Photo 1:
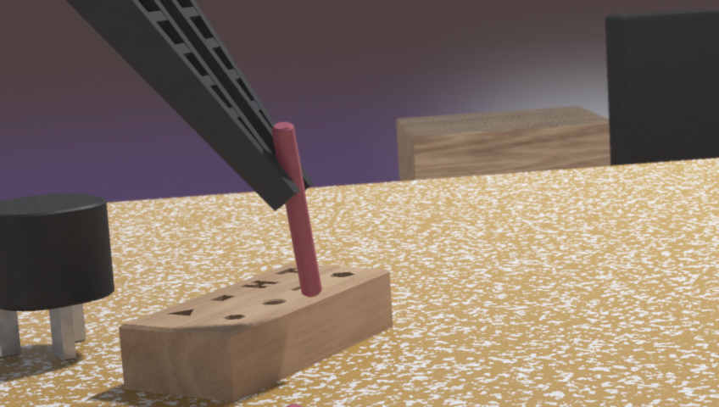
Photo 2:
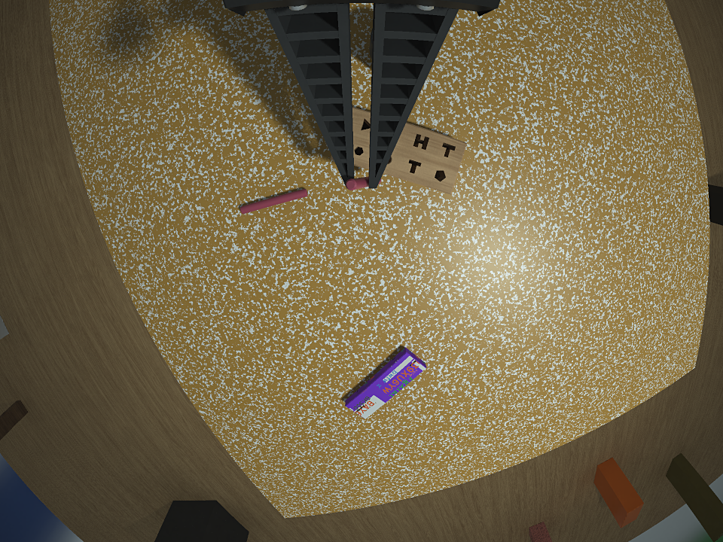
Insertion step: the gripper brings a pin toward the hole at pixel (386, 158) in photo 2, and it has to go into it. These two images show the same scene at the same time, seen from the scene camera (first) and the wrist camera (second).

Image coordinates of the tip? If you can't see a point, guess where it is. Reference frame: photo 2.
x=377, y=180
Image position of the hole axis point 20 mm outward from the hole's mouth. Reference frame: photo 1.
x=268, y=233
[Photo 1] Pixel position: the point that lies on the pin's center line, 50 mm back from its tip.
x=283, y=131
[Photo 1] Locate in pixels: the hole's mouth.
x=273, y=301
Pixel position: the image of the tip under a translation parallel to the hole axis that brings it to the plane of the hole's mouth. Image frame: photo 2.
x=376, y=179
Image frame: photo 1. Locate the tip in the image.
x=312, y=293
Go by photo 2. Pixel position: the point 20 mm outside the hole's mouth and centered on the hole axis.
x=389, y=158
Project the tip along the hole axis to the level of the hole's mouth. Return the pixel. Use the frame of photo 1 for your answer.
x=313, y=307
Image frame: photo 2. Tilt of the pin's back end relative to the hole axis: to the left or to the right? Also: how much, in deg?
Left, 18°
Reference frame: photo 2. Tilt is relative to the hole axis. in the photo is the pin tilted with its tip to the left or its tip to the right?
right
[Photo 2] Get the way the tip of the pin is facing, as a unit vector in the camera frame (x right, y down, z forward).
[0.30, -0.29, 0.91]
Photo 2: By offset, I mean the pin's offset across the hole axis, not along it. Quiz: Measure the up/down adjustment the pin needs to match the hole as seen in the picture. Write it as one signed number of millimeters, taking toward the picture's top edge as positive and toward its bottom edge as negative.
+14 mm
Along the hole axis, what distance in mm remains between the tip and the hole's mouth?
4 mm
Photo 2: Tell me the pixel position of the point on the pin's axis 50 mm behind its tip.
x=351, y=184
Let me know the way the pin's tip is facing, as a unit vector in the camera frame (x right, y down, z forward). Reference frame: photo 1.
[0.14, 0.89, 0.44]
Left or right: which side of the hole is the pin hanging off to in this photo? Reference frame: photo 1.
right
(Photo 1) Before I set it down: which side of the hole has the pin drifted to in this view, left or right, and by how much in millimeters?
Right, 11 millimeters
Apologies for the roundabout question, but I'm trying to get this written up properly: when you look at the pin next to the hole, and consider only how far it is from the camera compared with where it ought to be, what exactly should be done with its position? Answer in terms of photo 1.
Move it farther from the camera
